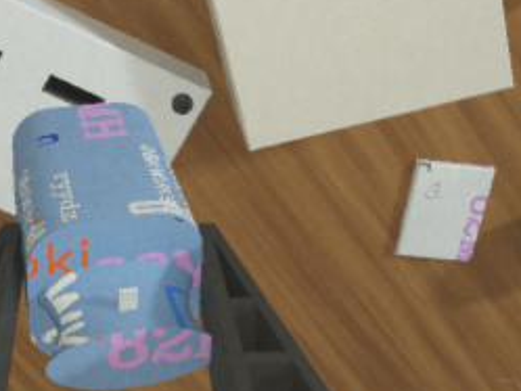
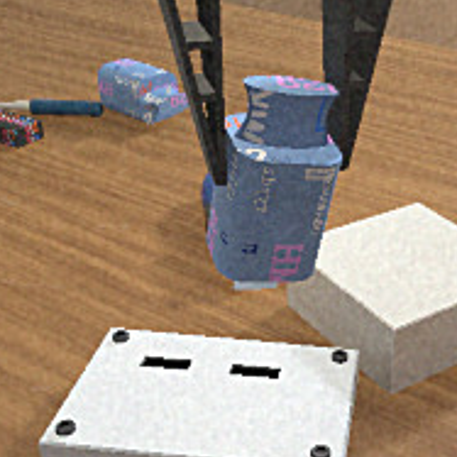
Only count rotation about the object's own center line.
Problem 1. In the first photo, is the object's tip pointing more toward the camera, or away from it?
Away
